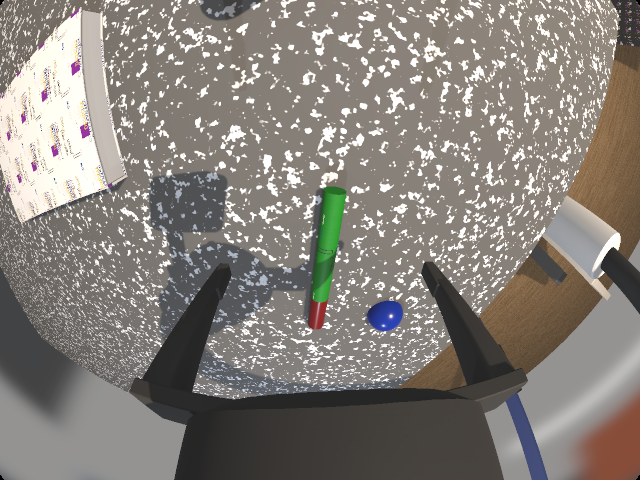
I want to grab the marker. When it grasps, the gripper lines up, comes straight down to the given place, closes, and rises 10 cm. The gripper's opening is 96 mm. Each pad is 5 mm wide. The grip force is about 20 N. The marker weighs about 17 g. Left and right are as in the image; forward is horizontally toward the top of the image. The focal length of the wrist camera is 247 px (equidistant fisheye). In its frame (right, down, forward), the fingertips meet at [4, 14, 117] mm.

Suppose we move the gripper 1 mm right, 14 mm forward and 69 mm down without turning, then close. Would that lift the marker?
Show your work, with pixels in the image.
Open fingertips: [256, 192] and [392, 191]
Their height above the table: 7 mm
Way in: clear.
The fingers overlap it by 9 mm from their tips.
Width at the pads: 15 mm
Once gripped, the pads press on it head-on.
Weight: about 17 g
Center of mass: [323, 270], 70 mm horizontally from the middle of where it's gripped
The pads can hold that.
Answer: Yes
